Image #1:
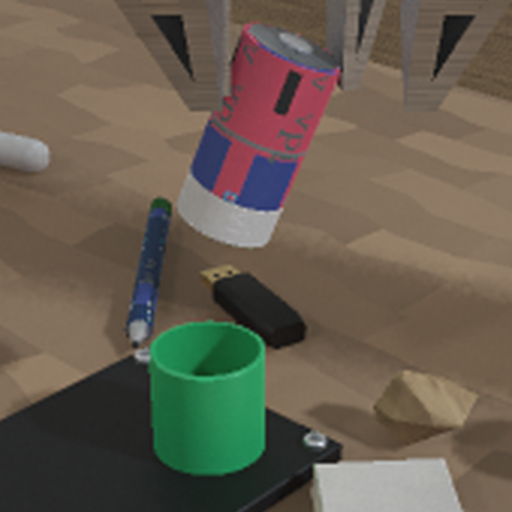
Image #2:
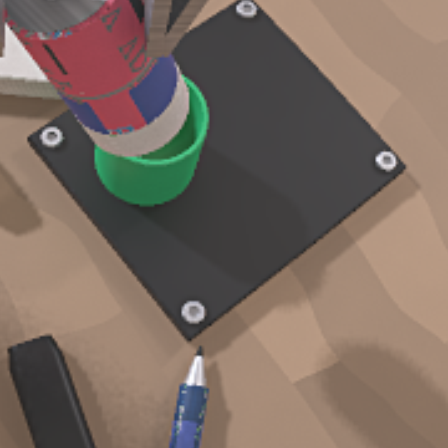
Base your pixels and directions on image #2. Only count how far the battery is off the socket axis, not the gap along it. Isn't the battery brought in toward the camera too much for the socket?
Yes
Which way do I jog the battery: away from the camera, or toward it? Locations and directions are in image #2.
away
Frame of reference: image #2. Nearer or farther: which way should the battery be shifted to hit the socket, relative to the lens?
Farther
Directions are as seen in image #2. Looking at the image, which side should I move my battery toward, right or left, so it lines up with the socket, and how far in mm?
Right, 4.3 mm
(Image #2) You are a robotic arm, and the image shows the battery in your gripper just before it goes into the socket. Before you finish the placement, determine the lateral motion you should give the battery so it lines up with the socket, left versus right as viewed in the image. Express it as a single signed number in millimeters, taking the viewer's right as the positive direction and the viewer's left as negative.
+4.3 mm
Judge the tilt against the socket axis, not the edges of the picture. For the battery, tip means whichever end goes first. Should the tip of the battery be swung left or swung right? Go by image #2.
It should be swung left.
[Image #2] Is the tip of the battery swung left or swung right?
It's swung right.
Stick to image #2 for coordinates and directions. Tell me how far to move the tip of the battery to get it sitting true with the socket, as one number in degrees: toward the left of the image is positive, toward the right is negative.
21.1°
